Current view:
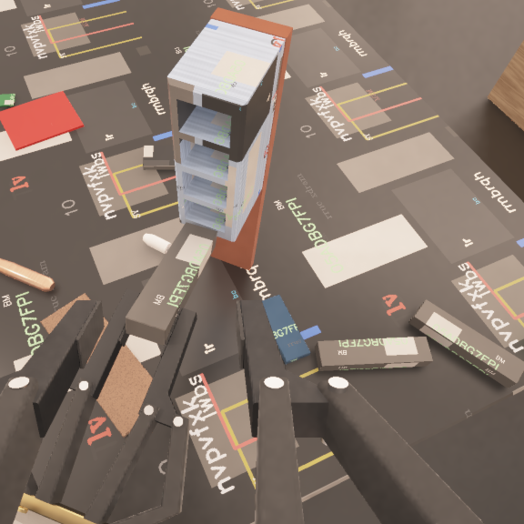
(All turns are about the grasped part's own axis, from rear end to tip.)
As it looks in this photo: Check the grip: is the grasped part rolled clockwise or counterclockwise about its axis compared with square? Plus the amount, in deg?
0 degrees
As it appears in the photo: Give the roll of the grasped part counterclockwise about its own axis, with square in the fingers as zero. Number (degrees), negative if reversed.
0
